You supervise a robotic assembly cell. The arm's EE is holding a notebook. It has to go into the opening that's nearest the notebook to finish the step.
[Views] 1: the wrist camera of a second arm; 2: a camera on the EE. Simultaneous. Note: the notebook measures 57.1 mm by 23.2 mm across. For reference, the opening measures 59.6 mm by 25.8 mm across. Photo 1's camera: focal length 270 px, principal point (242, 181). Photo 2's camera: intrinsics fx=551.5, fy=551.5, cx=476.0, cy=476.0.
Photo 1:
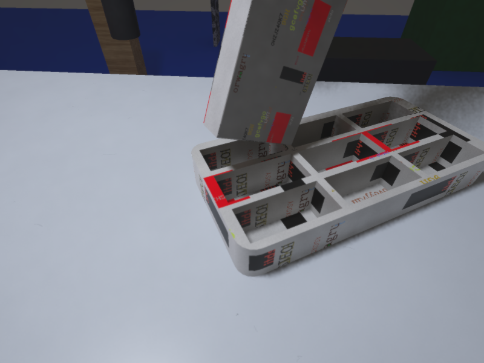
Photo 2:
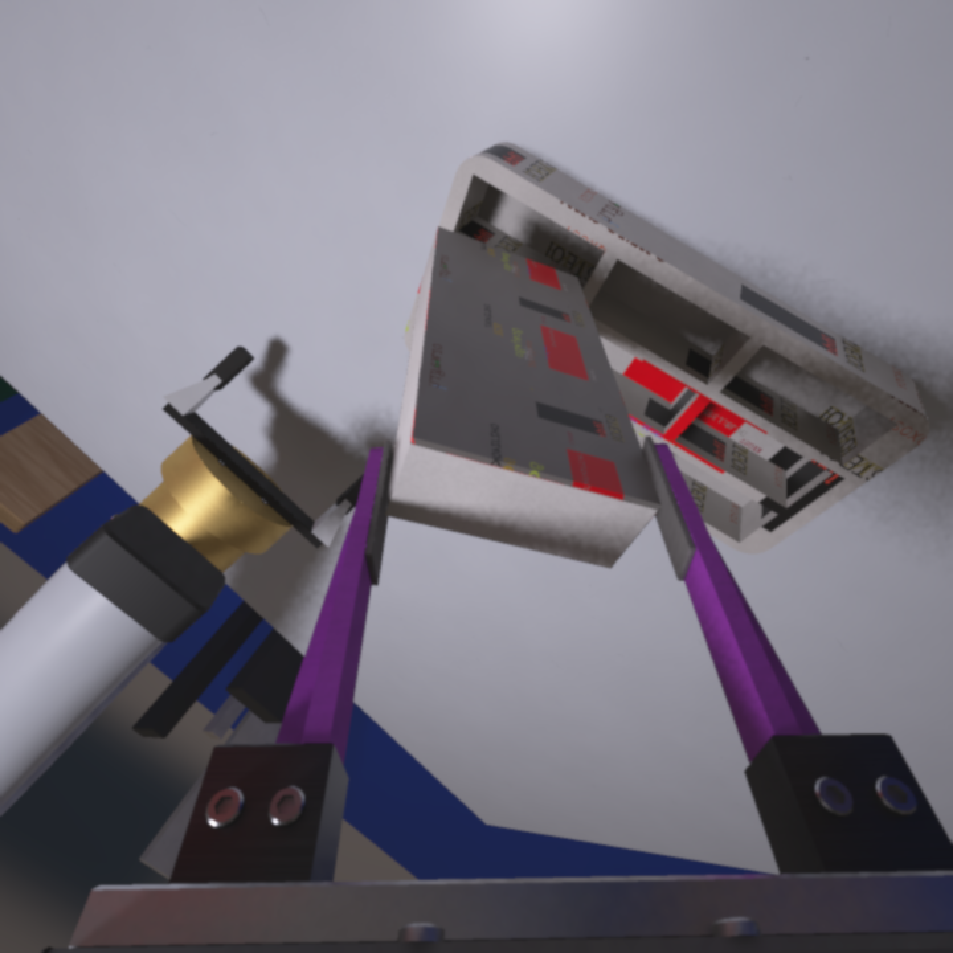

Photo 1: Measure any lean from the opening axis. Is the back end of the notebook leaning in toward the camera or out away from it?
away

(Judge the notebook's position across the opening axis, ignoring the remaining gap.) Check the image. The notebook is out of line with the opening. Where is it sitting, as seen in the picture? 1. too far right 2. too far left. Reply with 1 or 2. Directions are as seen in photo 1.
1

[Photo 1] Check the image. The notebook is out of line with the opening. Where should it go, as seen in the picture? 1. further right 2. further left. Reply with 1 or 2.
2

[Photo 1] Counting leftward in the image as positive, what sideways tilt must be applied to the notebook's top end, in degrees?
16°

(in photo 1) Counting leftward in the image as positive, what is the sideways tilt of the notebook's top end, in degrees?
-16°

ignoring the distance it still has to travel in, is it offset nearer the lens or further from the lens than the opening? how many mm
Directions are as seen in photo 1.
nearer the lens, 9 mm

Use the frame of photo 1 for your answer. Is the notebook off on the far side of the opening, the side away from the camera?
No

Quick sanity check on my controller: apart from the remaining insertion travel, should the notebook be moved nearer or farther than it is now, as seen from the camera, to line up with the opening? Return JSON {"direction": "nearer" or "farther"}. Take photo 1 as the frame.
{"direction": "farther"}
